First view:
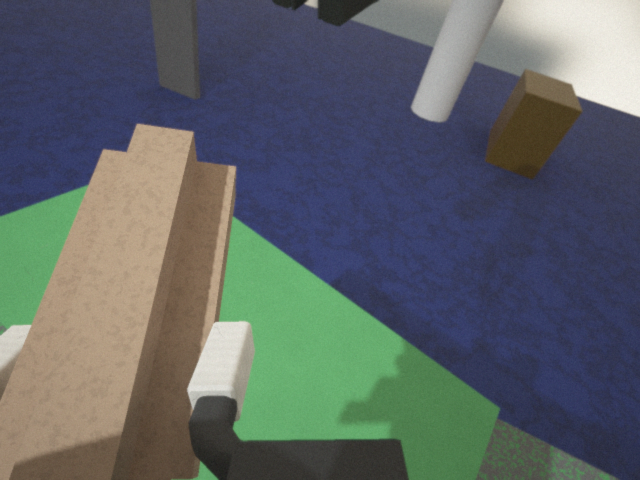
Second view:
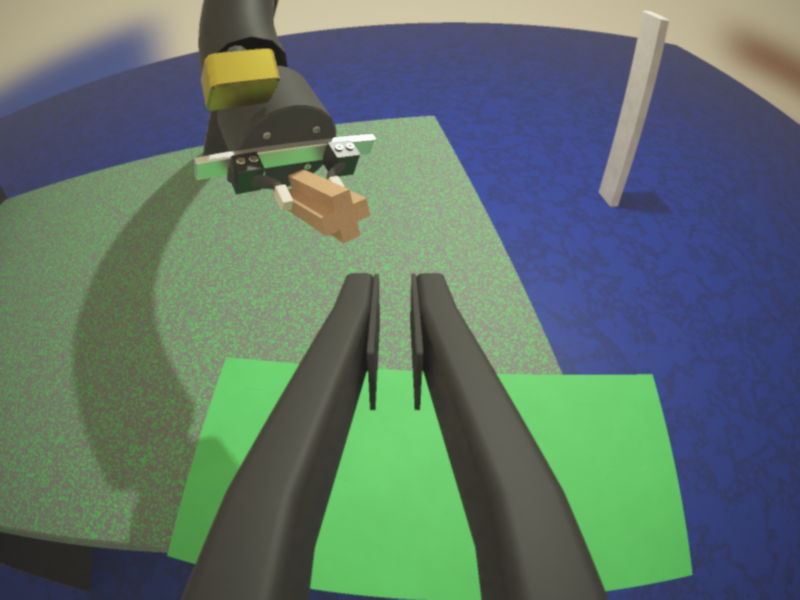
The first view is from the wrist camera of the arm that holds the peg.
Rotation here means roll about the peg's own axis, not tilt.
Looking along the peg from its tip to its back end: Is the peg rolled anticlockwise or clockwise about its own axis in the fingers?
anticlockwise

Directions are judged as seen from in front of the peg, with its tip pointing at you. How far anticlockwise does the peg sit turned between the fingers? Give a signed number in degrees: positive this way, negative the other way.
13

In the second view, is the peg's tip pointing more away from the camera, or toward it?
toward
